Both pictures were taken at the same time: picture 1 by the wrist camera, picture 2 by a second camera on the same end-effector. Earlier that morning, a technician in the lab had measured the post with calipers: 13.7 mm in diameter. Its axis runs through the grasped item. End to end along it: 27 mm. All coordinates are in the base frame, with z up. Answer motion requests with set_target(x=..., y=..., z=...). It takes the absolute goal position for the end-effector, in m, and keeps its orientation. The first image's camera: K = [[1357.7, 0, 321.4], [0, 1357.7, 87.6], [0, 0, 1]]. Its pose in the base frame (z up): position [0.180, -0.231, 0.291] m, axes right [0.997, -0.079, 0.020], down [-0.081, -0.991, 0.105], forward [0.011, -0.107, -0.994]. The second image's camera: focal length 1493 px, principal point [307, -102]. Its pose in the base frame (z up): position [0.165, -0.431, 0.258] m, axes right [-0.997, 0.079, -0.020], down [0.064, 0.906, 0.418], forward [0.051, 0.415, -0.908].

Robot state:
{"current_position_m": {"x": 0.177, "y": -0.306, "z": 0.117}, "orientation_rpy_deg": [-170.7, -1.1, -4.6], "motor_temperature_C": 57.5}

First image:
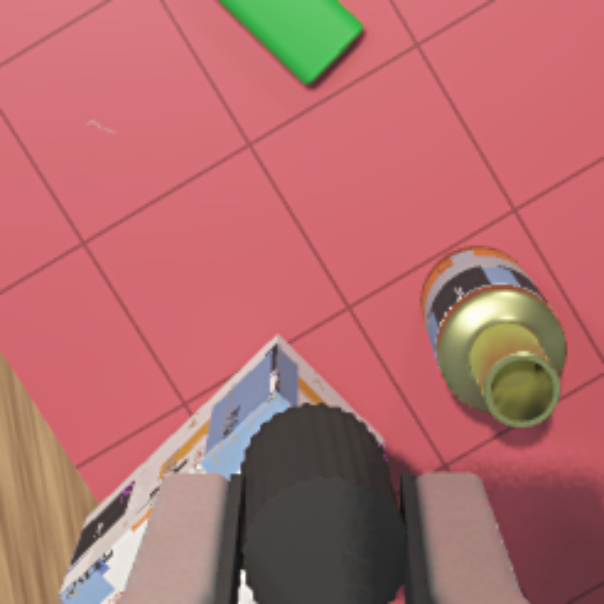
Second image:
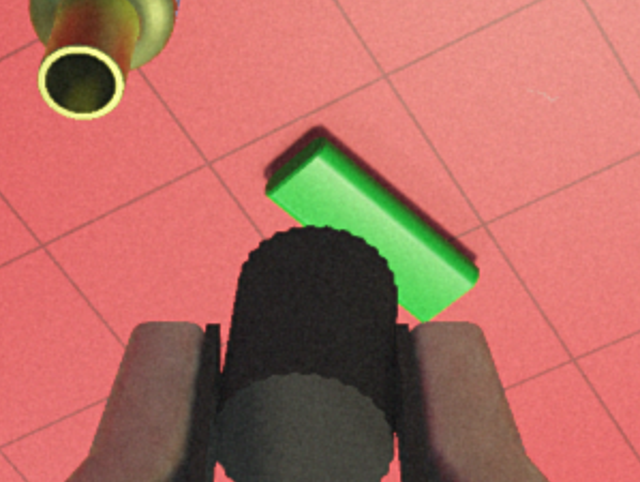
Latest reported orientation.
[-170.7, -1.1, -4.6]

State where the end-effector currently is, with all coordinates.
{"x": 0.177, "y": -0.306, "z": 0.117}
